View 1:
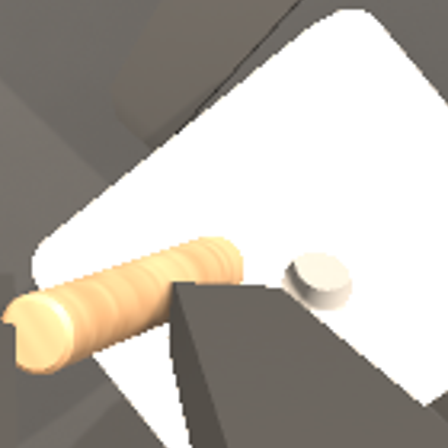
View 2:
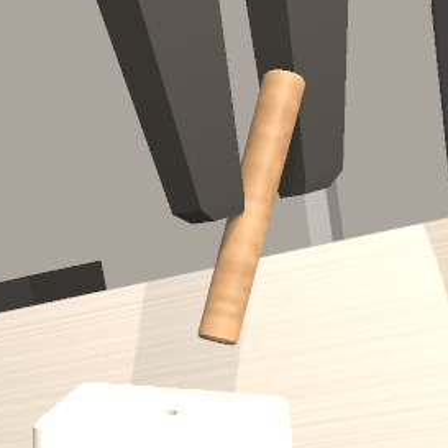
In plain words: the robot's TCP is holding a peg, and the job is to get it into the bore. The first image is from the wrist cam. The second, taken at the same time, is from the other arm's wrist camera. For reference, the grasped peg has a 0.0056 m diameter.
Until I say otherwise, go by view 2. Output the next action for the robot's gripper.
Swing the peg's rear end 10 deg left and 9 deg toward the camera, pivoting on its tip. Shift the peg 7.6 mm left and 3.7 mm toward the camera. Then guide it straight in.
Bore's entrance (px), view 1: (316, 285)
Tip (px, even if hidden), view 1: (215, 267)
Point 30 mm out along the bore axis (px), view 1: (290, 355)
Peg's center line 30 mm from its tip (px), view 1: (66, 323)
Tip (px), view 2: (216, 341)
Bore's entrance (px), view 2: (155, 411)
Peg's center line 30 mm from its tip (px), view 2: (274, 117)
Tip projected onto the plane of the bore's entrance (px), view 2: (210, 409)
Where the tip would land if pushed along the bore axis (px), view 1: (227, 249)
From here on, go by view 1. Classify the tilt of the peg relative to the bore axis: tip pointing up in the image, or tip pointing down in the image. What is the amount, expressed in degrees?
Down, 1 deg
